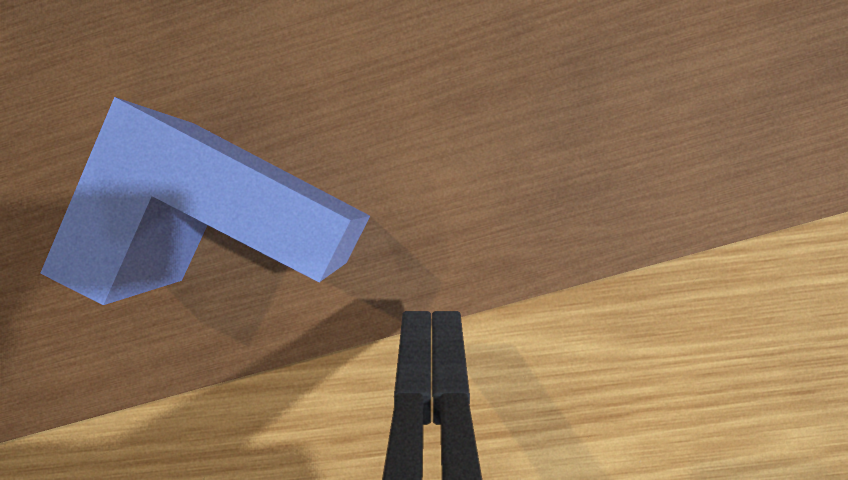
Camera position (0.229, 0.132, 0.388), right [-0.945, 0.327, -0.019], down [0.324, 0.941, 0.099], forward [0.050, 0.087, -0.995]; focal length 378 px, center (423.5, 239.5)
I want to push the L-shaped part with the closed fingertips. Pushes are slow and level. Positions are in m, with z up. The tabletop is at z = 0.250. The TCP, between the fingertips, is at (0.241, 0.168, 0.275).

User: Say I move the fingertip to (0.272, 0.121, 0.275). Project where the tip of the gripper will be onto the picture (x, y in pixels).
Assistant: (282, 214)

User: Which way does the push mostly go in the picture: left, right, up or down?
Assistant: left

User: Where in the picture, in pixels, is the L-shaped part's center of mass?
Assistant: (213, 205)

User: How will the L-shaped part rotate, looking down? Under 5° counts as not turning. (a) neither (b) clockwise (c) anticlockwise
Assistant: c

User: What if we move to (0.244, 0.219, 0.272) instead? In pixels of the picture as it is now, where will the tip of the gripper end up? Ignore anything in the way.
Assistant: (473, 469)

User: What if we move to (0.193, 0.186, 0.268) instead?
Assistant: (590, 323)

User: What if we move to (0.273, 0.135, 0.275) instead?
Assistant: (297, 256)

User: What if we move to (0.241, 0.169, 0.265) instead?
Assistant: (433, 319)

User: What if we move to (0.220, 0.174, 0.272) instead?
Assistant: (500, 318)
